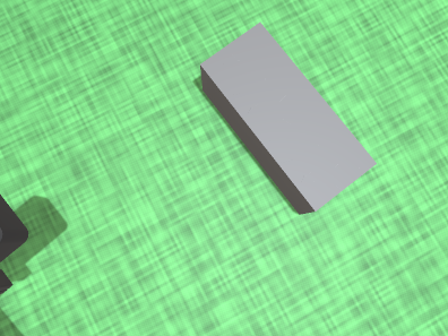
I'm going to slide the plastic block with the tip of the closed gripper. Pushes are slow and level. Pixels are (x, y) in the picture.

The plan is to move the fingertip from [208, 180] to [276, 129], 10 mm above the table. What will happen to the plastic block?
It slides along with almost no turn.

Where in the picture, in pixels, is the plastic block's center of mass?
[280, 123]

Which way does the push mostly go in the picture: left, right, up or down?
right
